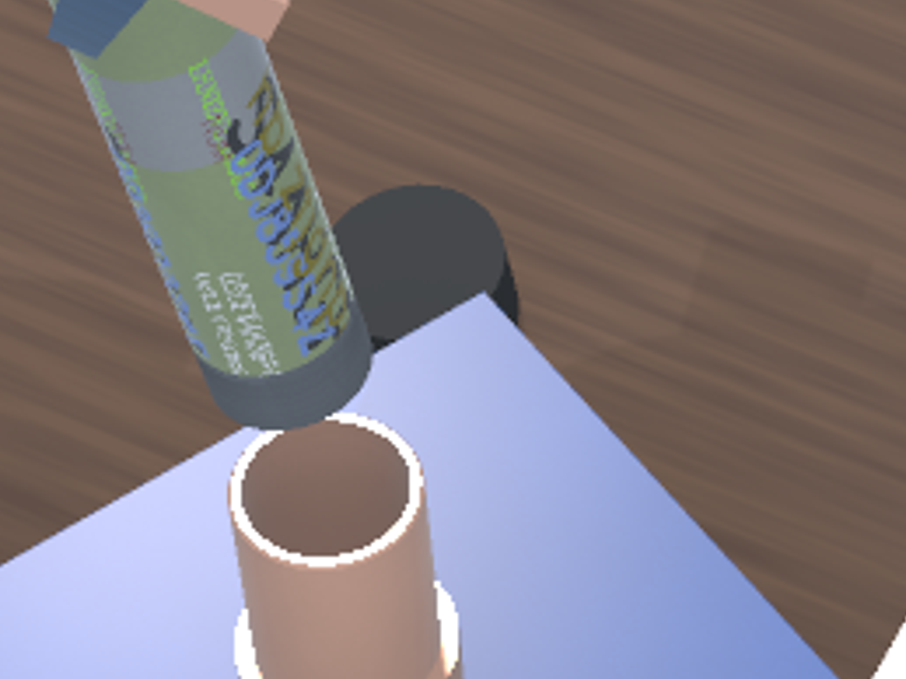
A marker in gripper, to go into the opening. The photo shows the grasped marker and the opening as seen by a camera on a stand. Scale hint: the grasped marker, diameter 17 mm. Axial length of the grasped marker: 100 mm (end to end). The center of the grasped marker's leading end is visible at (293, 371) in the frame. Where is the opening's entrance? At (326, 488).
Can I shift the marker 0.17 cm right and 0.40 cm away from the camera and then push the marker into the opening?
No. Tilt the marker's back end 8° right and 3° toward the camera, pivoting on its leading end. Then make that move, and slide it straight in.
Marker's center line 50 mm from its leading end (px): (166, 43)
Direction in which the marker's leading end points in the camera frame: [0.07, 0.60, 0.80]
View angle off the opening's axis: 36°
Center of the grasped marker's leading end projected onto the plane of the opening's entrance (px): (314, 520)
